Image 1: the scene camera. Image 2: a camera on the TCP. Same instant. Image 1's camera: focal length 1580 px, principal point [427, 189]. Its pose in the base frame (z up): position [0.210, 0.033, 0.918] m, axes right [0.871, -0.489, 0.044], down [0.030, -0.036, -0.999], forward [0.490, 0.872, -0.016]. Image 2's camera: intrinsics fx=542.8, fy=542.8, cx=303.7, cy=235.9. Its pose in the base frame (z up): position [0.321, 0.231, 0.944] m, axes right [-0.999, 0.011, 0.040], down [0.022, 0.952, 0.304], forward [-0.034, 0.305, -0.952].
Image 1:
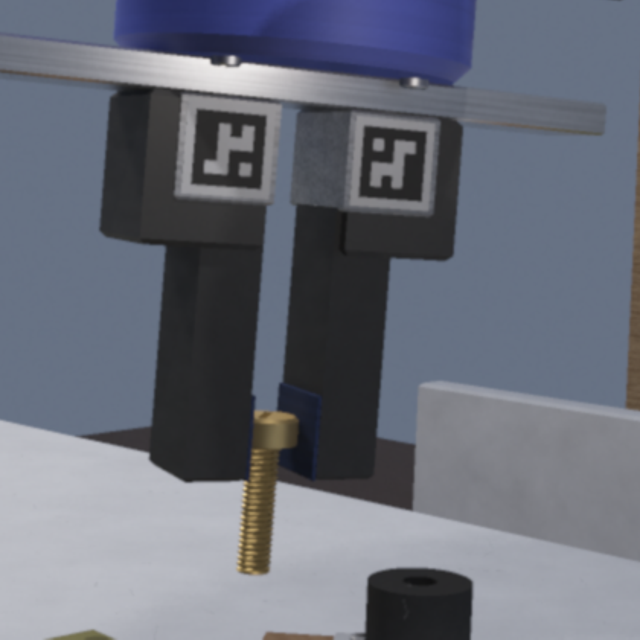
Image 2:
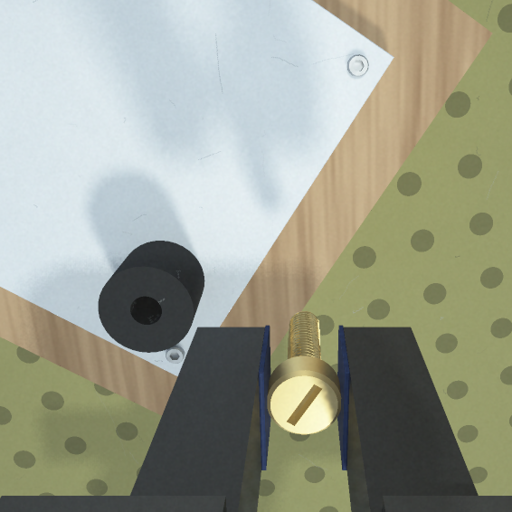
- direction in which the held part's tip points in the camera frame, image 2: [0.00, -0.31, 0.95]
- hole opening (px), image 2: [146, 310]
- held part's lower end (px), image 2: [304, 323]
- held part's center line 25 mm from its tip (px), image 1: [264, 424]
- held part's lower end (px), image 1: [253, 571]
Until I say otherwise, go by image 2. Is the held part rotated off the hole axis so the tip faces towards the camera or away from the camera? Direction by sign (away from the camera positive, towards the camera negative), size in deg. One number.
-1
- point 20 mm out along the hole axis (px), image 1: [425, 469]
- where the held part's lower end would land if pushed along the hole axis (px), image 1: [252, 595]
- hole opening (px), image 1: [420, 581]
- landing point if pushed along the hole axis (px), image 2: [303, 314]
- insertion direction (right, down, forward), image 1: [-0.04, 1.00, 0.02]
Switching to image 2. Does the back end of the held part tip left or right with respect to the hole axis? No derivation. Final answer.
left
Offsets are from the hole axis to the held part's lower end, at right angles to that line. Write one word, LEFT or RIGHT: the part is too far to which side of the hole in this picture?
RIGHT
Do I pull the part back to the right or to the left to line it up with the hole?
left
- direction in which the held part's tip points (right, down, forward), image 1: [-0.08, 1.00, 0.00]
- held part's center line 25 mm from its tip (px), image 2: [304, 398]
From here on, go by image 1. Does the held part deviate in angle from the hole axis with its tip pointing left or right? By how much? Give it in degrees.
left, 2°
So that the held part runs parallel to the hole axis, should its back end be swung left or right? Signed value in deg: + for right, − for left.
-2
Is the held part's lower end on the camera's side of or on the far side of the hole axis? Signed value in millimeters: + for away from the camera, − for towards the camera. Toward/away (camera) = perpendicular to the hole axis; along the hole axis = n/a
-13
